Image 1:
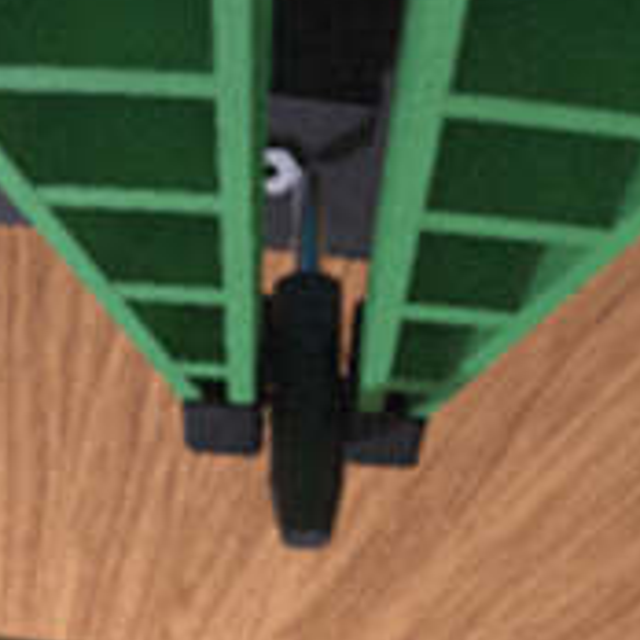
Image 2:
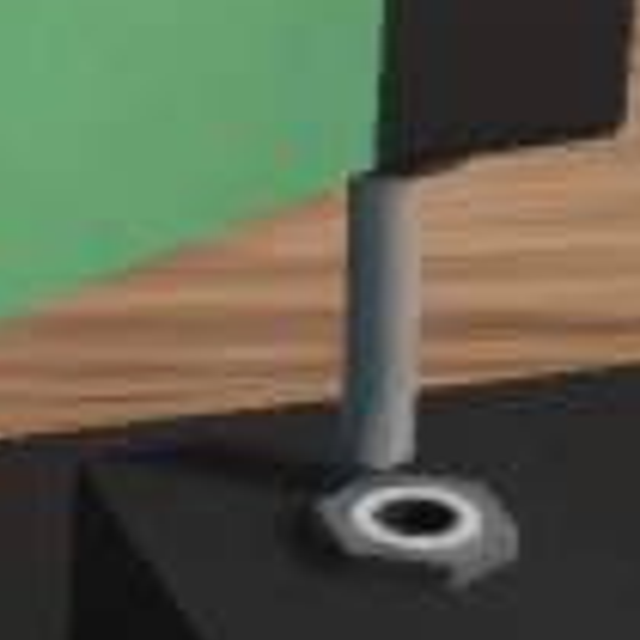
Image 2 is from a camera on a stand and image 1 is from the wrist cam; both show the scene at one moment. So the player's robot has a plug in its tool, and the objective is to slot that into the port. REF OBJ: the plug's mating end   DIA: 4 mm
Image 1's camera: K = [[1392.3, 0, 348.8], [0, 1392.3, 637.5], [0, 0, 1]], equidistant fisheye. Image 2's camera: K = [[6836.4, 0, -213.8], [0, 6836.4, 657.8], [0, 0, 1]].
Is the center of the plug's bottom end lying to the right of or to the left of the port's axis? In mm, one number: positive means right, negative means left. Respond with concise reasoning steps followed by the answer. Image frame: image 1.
Tip at [309, 177], port at [262, 170]
Gap along the axis ≈ 0.2 mm
Pushed straight in, it lands at [309, 176]
Its miss has a component of 47.2 px right
Scale that way ≈ 7.41 px/mm
Offset = 47.2 / 7.41 = 6.4 mm
Answer: +6.4

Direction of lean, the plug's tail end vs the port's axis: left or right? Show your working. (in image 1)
Tip at [309, 177]
50 mm back along its center line: [306, 517]
If it were straight, that would be at [280, 516]
The difference has a component of 25.6 px right
At about 8.37 px/mm, that's 25.6 / 8.37 = 3.1 mm
Its tail end leans asin(3.1 / 50) = 4° that way, so its tip points left
Answer: right

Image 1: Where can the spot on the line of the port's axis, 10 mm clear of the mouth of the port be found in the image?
[255, 230]

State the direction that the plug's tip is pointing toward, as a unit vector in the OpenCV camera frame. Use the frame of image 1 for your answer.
[-0.01, -0.95, 0.30]

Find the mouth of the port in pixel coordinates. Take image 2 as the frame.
[416, 517]

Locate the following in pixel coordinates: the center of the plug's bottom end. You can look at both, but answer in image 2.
[376, 459]

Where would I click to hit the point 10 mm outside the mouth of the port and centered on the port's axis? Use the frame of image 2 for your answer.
[428, 348]

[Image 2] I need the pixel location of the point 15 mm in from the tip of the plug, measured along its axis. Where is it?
[385, 199]

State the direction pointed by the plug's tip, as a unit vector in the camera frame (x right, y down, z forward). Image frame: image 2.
[0.01, 0.90, 0.44]

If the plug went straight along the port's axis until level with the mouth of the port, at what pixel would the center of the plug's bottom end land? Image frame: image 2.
[376, 463]
